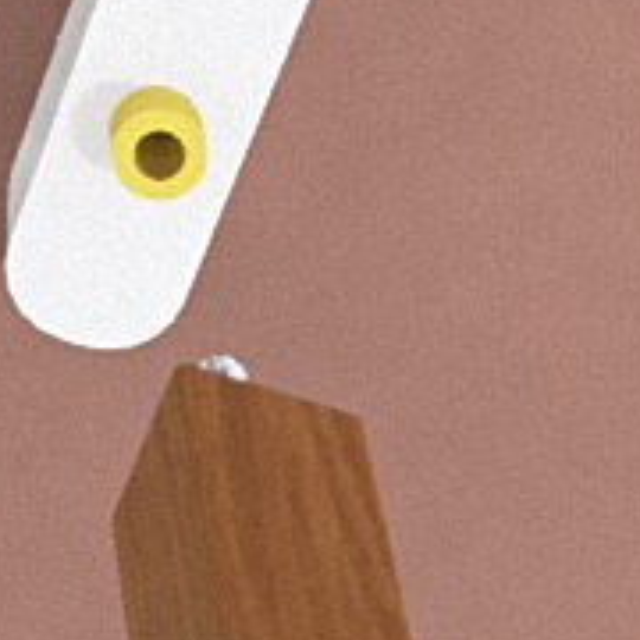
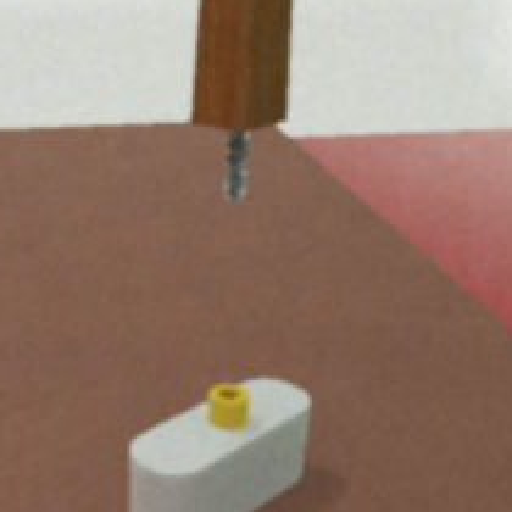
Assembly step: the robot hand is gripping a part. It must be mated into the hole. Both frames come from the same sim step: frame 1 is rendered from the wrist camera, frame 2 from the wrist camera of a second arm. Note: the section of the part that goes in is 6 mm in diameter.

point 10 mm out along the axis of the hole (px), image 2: (230, 367)
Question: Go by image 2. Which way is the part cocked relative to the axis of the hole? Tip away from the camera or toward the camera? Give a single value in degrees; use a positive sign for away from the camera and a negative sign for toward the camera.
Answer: 0
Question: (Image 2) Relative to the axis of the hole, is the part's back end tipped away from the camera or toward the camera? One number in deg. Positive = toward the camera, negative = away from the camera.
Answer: 0
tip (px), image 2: (234, 197)
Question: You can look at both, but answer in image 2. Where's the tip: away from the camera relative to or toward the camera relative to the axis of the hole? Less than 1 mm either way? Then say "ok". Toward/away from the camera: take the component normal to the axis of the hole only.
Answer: away
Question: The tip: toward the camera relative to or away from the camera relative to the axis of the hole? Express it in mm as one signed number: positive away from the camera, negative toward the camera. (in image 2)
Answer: 2.6
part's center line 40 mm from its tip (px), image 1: (255, 575)
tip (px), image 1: (219, 379)
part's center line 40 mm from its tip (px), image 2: (242, 50)
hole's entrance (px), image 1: (159, 155)
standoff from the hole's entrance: 65.0 mm
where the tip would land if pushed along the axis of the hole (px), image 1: (180, 168)
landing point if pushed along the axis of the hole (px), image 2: (222, 390)
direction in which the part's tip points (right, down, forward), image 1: [-0.14, -0.50, 0.85]
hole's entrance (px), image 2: (229, 394)
